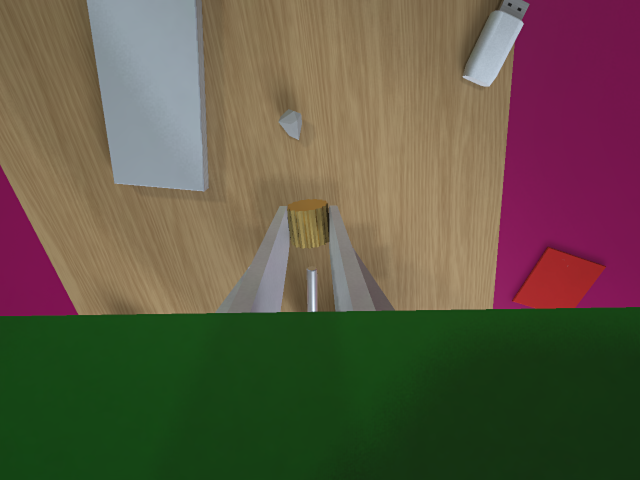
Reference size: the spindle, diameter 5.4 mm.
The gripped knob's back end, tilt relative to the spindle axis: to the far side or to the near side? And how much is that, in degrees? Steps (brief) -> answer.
Leading end at (311, 240)
10 mm back along its center line: (308, 221)
If it were straight, that would be at (310, 221)
The difference has a component of 0.0 px to the far side
At about 0.68 px/mm, that's 0.0 / 0.68 = 0.0 mm
Its back end leans asin(0.0 / 10) = 0° that way
=> 0°
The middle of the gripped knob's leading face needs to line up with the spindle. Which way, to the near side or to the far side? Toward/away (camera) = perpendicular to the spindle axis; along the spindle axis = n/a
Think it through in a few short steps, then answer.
Leading end at (311, 240), spindle at (311, 268)
Gap along the axis ≈ 13.8 mm
Pushed straight on, it lands at (311, 265)
Its miss has a component of 3.1 px to the far side
Scale that way ≈ 0.91 px/mm
Offset = 3.1 / 0.91 = 3.4 mm
=> Near side
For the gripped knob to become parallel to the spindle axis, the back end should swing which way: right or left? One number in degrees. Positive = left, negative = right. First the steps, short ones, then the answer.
Leading end at (311, 240)
10 mm back along its center line: (308, 221)
If it were straight, that would be at (310, 221)
The difference has a component of 2.1 px left
At about 2.08 px/mm, that's 2.1 / 2.08 = 1.0 mm
Its back end leans asin(1.0 / 10) = 6° that way, so its leading end points right
=> -6
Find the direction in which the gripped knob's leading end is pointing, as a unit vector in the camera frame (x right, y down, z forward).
[0.10, 0.92, 0.38]
